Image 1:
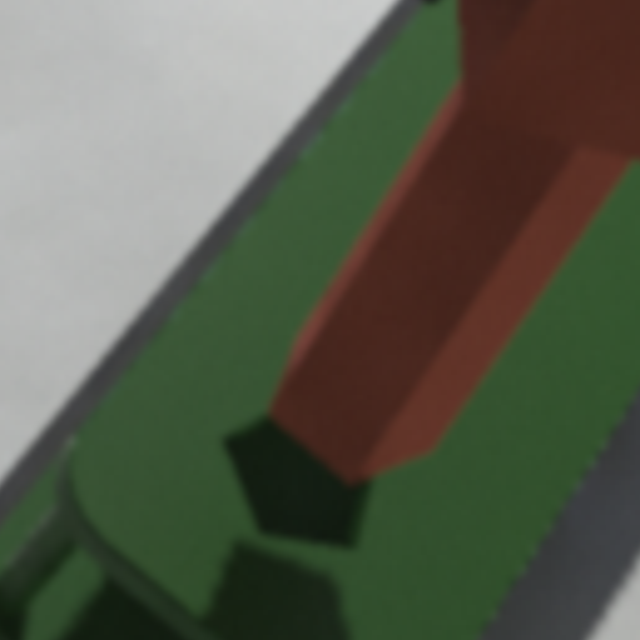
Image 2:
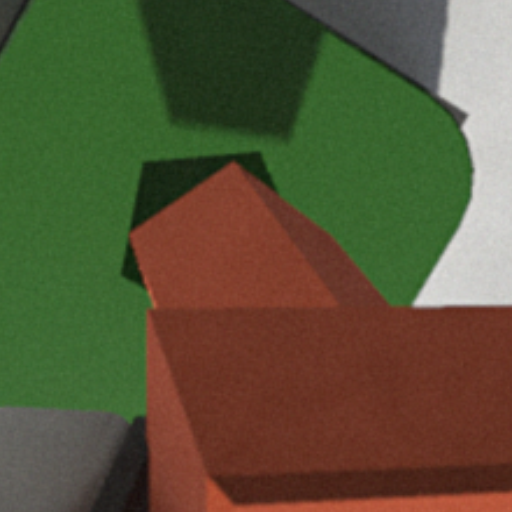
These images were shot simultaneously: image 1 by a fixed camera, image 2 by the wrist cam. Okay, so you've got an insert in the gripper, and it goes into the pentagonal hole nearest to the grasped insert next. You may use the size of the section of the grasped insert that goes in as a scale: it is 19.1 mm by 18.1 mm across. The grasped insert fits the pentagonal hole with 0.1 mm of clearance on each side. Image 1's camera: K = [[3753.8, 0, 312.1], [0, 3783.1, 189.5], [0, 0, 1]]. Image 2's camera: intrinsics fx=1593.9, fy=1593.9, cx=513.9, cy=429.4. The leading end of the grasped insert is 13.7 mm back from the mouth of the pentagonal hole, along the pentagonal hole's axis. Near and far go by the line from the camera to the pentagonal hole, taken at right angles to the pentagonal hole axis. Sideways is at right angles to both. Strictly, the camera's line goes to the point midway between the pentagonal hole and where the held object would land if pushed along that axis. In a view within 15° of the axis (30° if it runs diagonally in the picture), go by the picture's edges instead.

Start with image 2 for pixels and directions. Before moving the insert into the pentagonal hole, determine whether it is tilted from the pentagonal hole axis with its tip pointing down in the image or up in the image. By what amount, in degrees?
4.7° up
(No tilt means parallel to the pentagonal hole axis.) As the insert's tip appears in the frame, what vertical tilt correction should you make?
Tip tilted down
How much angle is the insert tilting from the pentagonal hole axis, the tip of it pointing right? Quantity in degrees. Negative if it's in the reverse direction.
-4.1
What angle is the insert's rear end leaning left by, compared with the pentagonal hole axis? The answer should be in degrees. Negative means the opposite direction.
-4.1
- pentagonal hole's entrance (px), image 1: (302, 477)
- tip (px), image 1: (349, 408)
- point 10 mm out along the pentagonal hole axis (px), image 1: (342, 432)
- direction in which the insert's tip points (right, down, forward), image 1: [-0.37, 0.61, 0.70]
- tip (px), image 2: (231, 266)
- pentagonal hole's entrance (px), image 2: (211, 236)
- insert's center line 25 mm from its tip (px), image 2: (277, 346)
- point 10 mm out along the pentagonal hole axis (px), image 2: (218, 253)
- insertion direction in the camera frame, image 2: [-0.24, -0.28, 0.93]
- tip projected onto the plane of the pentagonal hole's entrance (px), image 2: (221, 241)
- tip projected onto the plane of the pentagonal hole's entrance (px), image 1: (293, 470)
